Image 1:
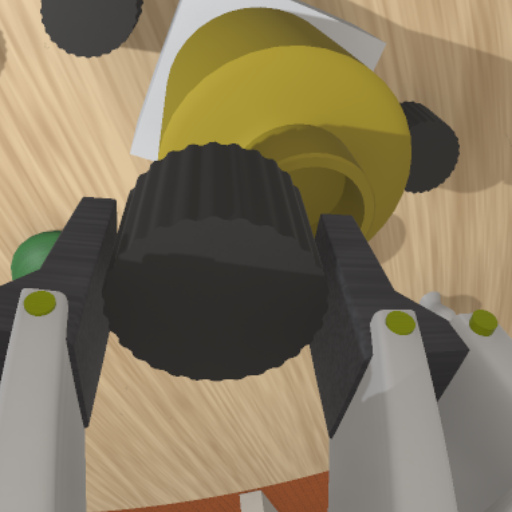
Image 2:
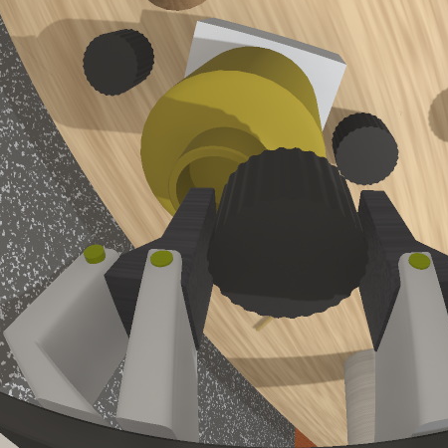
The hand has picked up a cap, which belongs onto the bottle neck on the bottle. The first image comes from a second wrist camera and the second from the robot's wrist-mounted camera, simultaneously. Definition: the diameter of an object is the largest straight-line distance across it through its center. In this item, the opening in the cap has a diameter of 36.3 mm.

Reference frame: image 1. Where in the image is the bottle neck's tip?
[307, 220]

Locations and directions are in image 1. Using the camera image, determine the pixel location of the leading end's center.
[214, 225]

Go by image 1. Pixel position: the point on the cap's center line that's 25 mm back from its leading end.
[215, 302]

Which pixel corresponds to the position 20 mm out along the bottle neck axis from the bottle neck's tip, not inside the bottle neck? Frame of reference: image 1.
[328, 274]

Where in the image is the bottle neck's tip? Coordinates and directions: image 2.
[217, 195]

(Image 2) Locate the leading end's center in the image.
[286, 207]

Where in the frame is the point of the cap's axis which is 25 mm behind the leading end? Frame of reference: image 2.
[287, 260]

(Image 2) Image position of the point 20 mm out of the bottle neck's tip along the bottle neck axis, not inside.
[203, 232]

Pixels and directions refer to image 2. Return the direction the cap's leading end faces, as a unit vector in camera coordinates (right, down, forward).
[0.02, -0.45, 0.89]

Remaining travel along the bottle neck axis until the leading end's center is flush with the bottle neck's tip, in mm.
4 mm

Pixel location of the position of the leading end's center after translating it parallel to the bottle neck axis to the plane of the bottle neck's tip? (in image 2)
[286, 200]

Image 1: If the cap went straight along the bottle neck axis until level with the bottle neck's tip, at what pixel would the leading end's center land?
[213, 215]

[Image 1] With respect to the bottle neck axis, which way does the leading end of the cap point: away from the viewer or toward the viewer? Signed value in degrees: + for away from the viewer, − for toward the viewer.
1

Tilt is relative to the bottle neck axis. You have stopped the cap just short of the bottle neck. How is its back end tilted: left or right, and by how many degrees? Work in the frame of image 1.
Left, 3°

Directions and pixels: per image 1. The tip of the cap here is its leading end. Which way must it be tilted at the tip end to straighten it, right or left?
left

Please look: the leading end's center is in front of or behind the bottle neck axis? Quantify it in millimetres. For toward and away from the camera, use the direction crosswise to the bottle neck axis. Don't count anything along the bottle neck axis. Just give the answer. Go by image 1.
in front, 8 mm

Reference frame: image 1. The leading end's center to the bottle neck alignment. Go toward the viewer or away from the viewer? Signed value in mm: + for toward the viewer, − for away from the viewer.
-8
